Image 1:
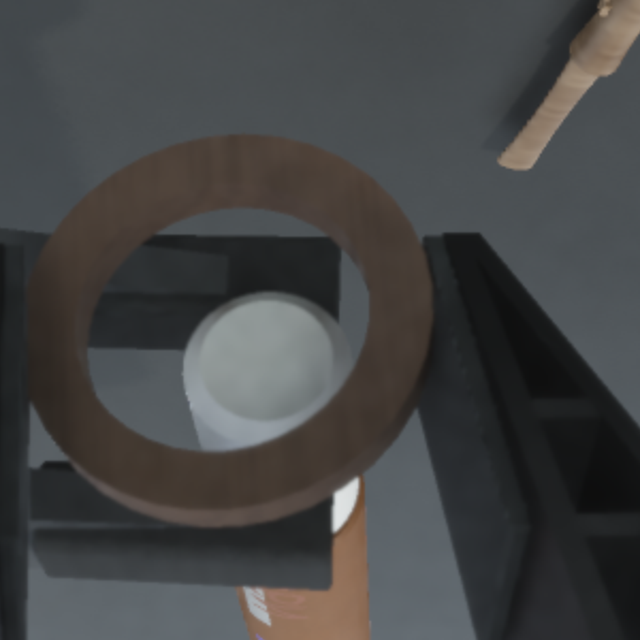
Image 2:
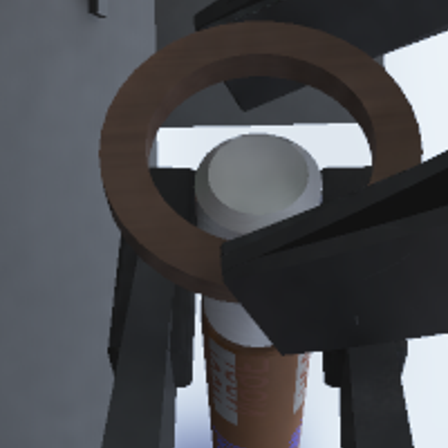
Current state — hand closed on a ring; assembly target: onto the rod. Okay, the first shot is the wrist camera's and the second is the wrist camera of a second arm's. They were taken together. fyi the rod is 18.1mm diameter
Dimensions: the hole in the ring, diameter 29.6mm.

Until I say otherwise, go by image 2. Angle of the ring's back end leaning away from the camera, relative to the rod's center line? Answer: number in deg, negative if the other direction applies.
-5

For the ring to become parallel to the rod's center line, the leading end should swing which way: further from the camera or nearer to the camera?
Nearer

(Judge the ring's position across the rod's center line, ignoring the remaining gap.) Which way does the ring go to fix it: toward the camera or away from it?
Away from the camera, 3 mm.

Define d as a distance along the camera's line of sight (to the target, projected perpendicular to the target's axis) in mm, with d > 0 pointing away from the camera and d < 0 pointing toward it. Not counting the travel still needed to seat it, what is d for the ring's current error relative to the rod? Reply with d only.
-3
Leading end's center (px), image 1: (227, 334)
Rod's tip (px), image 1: (265, 359)
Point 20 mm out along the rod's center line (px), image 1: (251, 270)
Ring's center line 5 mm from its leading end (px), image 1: (219, 312)
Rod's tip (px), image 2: (258, 173)
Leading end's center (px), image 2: (260, 163)
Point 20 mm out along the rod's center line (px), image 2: (258, 77)
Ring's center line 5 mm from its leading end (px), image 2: (261, 142)
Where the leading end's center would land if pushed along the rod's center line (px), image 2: (260, 193)
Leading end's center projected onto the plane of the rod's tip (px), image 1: (233, 361)

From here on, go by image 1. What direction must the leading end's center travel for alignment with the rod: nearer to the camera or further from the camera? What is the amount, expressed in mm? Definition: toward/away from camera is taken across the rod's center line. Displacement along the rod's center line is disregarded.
0 mm

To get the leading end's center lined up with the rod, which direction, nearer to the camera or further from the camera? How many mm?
0 mm
